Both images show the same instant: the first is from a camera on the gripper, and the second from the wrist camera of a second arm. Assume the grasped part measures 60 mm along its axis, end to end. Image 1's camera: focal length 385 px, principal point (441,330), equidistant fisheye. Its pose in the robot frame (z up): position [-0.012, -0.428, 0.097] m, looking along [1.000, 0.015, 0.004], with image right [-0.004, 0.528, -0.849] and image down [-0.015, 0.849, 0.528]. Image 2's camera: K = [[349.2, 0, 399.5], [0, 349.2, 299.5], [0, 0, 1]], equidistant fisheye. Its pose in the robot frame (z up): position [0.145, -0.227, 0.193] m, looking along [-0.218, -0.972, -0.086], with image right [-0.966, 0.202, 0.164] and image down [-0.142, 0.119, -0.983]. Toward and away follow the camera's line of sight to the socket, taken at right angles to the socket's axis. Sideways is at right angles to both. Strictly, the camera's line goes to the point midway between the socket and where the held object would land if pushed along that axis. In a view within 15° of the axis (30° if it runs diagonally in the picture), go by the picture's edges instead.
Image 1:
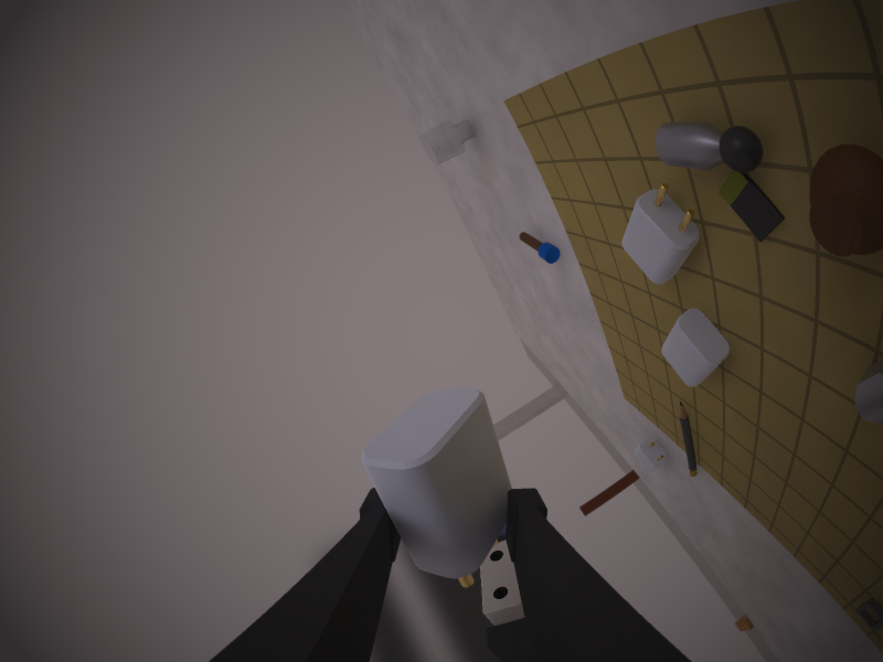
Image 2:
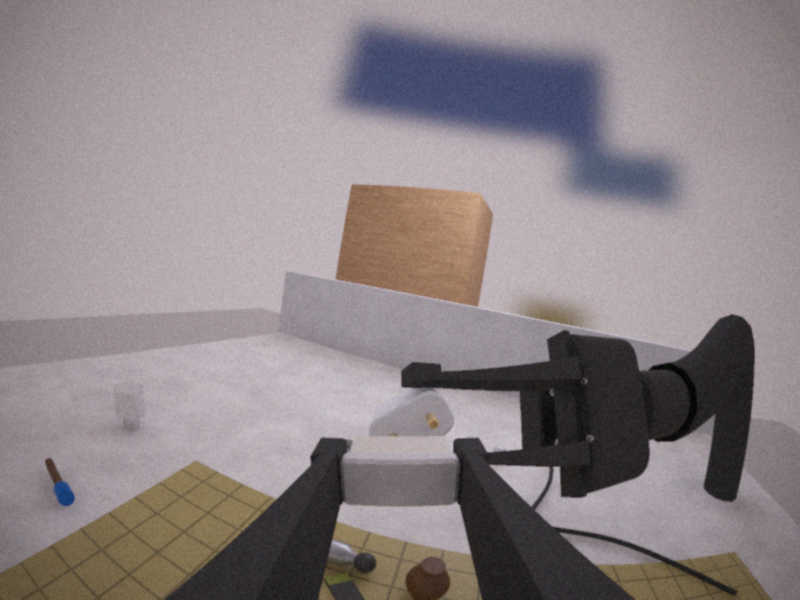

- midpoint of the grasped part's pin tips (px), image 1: (480,562)
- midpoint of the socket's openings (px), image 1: (498,573)
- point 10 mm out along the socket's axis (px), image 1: (488,559)
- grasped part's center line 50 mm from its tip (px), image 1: (435,449)
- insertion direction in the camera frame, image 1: [0.44, 0.87, 0.23]
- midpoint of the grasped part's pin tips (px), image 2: (414,435)
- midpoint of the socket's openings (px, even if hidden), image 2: (400,453)
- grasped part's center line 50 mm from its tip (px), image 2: (408,414)
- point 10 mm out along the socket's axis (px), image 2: (400,443)
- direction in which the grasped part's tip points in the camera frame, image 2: [0.02, -0.15, -0.99]
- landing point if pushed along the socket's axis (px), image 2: (415,451)
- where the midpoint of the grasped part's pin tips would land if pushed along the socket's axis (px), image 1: (497,585)
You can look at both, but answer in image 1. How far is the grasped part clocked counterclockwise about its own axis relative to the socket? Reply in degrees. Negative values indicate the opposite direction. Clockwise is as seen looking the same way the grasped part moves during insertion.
-29.4
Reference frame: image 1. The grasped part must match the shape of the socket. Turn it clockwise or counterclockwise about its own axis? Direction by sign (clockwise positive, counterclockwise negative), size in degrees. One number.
-29.4
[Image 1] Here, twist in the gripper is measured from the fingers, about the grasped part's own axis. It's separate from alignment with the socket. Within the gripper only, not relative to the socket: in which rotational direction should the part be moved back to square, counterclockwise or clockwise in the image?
Counterclockwise
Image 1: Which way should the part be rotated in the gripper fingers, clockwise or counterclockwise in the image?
Counterclockwise
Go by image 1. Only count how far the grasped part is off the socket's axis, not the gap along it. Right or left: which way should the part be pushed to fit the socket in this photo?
It should be pushed to the right.
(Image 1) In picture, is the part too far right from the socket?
No
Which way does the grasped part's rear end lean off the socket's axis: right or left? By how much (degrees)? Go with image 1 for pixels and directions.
right, 8.3 deg
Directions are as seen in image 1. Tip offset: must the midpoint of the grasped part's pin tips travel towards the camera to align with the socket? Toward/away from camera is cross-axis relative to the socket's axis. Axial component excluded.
no
